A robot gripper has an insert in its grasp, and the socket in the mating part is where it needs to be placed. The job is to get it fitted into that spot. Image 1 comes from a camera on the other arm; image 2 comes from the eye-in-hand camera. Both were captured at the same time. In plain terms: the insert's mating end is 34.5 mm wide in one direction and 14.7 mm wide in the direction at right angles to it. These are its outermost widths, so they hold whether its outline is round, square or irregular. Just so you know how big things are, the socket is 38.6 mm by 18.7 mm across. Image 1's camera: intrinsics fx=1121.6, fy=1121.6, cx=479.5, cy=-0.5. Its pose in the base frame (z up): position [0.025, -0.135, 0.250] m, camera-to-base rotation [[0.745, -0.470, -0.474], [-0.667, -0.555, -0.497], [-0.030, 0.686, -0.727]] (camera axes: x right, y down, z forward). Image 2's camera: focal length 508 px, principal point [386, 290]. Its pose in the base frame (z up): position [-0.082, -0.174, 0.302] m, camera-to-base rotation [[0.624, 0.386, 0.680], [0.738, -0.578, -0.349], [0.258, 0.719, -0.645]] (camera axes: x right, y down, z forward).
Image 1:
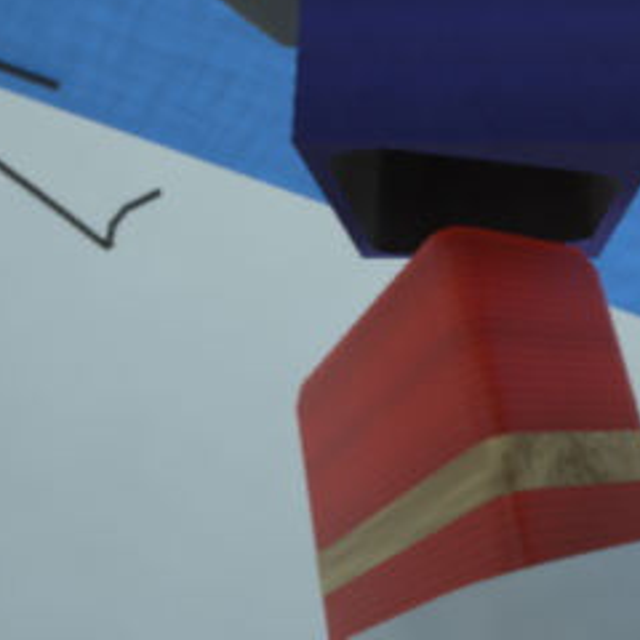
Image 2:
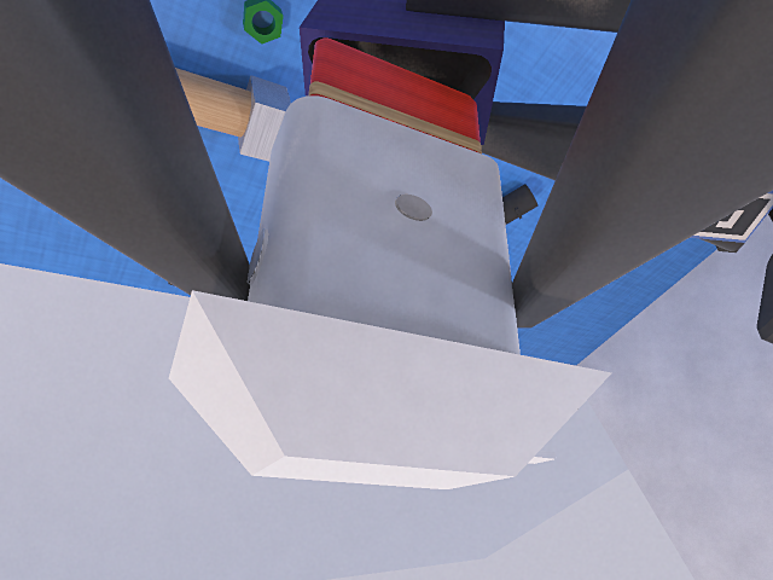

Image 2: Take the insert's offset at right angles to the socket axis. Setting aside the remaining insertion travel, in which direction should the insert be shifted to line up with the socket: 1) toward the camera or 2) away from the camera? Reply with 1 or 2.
2
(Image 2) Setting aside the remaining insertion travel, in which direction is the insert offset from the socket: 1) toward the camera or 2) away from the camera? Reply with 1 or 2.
1
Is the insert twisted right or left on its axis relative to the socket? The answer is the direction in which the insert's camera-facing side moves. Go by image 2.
right
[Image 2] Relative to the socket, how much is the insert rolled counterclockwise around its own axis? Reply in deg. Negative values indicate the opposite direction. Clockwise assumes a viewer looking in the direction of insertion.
-24.0
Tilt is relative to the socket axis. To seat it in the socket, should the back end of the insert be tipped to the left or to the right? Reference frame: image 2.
left
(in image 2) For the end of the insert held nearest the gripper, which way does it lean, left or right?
right
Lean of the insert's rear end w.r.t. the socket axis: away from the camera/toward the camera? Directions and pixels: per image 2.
away
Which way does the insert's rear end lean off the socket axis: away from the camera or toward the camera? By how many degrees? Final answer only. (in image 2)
away, 10.5 deg
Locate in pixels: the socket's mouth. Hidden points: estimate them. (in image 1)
[480, 213]
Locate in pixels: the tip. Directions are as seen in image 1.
[446, 312]
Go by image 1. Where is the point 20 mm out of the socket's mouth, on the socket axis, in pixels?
[480, 507]
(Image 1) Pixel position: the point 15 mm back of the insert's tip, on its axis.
[494, 532]
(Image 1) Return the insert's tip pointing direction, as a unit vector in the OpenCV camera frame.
[-0.23, -0.83, 0.51]
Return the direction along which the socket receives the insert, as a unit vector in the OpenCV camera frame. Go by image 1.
[0.00, -0.93, 0.37]
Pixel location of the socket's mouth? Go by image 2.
[396, 89]
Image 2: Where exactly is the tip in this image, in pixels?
[387, 94]
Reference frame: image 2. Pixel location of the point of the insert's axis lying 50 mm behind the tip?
[383, 317]
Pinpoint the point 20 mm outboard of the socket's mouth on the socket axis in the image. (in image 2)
[380, 140]
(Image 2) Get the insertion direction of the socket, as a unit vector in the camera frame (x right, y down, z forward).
[0.17, -0.74, 0.65]
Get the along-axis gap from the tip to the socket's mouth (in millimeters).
7 mm
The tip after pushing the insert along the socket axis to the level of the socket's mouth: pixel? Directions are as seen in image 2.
[393, 78]
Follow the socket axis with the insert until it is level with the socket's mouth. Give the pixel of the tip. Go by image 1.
[447, 215]
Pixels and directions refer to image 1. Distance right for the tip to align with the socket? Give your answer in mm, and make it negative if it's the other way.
2
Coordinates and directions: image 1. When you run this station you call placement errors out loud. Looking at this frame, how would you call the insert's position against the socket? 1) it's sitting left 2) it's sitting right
1
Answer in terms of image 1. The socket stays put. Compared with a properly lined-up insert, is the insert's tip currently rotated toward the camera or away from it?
The tip is rotated 9.6° away from the camera.
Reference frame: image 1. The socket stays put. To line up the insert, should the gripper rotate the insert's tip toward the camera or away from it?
Rotate the tip 9.6° toward the camera.
